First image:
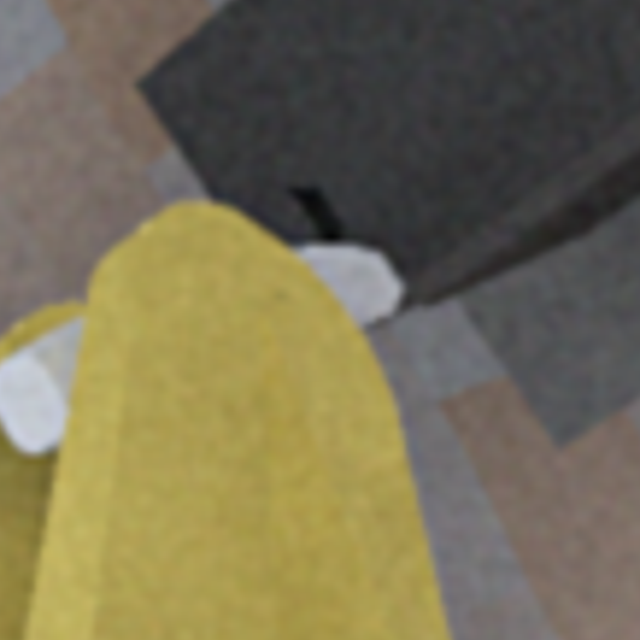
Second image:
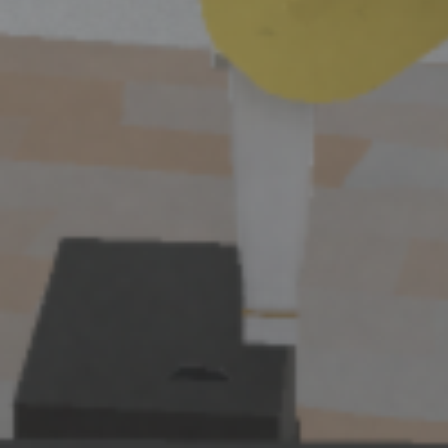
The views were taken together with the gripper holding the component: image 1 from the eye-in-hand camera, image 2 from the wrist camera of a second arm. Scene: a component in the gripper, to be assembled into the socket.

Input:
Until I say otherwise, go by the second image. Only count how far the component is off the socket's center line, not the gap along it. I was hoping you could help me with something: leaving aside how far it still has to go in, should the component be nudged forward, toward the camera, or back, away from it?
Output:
forward
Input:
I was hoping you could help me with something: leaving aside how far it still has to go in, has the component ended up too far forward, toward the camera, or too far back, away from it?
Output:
back
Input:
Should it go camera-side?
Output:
Yes.
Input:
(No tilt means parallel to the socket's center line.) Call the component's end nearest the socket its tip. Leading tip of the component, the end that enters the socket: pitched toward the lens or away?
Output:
Toward the lens
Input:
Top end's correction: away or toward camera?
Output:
toward
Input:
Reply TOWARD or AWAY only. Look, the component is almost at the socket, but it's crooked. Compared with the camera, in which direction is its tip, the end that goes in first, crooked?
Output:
TOWARD
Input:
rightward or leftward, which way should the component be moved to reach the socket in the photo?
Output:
leftward
